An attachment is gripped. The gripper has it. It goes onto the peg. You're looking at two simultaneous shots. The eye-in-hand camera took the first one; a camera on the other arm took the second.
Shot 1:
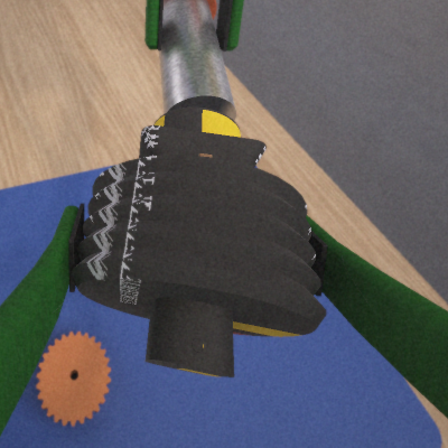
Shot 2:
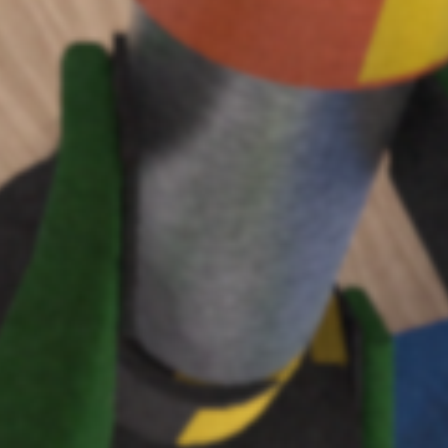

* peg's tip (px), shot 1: (199, 118)
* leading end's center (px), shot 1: (195, 134)
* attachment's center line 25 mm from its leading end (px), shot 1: (192, 206)
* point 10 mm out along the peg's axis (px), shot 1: (203, 144)
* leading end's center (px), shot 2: (194, 266)
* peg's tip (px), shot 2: (216, 262)
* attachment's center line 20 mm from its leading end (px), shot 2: (155, 336)
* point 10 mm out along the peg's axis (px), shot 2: (207, 301)
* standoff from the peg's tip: 5.0 mm
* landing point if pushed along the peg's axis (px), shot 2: (198, 245)
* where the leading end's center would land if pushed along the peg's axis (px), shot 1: (193, 121)

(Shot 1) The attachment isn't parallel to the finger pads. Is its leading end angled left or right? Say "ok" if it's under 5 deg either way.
right

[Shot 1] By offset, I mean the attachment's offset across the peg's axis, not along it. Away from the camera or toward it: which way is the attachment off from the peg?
away

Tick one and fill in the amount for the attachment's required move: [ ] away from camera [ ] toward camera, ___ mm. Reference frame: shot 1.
Toward camera, 1.2 mm

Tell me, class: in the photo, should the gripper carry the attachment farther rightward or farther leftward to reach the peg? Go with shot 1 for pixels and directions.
It should carry it farther rightward.

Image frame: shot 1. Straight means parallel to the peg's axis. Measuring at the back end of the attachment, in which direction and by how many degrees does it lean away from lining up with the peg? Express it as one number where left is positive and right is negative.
+9°

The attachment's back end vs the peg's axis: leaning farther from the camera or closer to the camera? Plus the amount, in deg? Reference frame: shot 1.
3 deg closer

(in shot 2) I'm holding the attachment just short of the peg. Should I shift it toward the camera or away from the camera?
I should shift it toward the camera.
